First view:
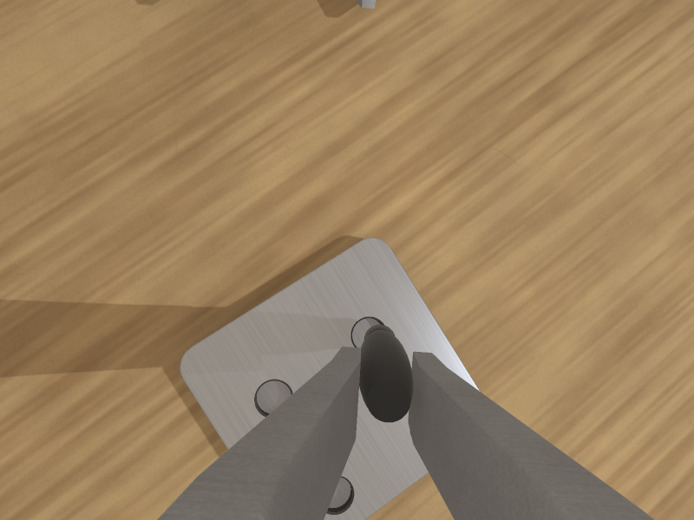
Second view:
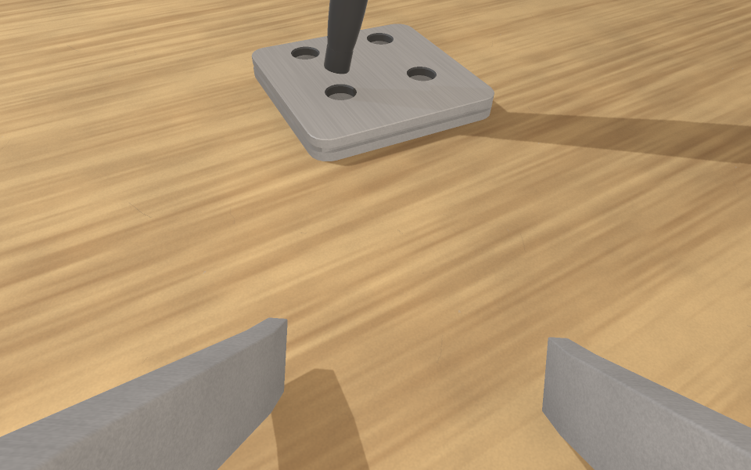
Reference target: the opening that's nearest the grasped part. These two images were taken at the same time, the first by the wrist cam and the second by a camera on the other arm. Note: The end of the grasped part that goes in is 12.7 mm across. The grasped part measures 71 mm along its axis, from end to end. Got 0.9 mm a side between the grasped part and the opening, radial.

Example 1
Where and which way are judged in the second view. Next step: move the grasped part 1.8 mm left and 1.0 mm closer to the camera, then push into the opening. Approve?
Not yet. That move goes the wrong way. Swing the grasped part's tail end 11° left and 5° closer to the camera, pivoting on its leading end. Shift the grasped part 1.8 mm right and 1.0 mm closer to the camera. Then slide it straight in.
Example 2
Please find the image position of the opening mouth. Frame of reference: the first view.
(369, 335)
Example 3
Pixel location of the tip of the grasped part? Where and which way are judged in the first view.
(379, 339)
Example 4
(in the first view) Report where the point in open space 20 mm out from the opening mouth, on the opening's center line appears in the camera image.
(379, 340)
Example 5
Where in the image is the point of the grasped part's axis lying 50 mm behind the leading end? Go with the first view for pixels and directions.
(385, 377)
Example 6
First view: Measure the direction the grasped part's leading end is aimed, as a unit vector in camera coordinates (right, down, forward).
[0.04, -0.06, 1.00]
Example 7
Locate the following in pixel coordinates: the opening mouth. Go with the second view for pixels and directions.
(340, 92)
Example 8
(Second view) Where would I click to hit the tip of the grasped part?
(336, 68)
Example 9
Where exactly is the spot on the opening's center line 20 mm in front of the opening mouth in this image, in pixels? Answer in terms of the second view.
(339, 53)
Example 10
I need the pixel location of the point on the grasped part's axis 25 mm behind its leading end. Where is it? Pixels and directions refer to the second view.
(346, 15)
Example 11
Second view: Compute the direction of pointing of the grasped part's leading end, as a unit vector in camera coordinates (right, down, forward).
[-0.22, 0.76, 0.61]
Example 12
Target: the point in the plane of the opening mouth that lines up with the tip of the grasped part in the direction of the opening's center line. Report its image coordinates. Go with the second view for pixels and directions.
(337, 90)
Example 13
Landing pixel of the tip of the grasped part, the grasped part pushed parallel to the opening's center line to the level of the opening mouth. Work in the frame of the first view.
(373, 337)
